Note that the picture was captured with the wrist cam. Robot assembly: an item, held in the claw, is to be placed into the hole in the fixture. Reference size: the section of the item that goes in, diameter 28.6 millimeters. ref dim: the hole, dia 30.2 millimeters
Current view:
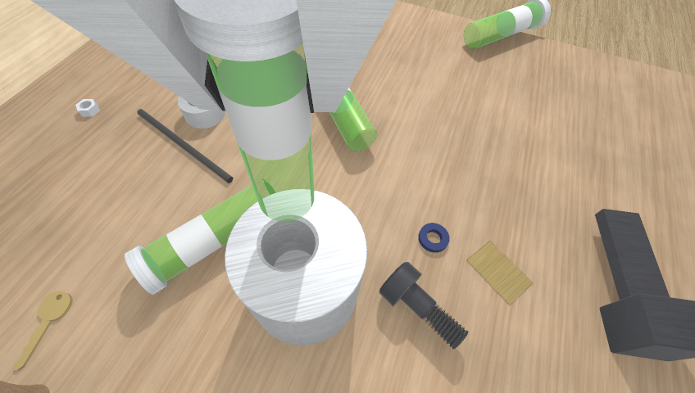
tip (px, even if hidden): (286, 197)
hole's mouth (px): (287, 242)
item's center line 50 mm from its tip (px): (274, 134)
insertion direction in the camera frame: [-0.03, 0.53, 0.85]
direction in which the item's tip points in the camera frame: [-0.04, 0.50, 0.87]
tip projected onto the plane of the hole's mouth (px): (291, 218)

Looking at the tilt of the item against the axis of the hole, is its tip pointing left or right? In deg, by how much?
0°

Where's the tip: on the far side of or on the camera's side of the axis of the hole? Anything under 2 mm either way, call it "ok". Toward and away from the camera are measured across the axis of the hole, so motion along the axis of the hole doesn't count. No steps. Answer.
far side

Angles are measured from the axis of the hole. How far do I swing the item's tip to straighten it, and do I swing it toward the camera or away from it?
2°, toward the camera

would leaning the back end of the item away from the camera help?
yes

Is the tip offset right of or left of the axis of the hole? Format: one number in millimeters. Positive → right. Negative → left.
4.5

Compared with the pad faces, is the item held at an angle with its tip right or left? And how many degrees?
left, 1°
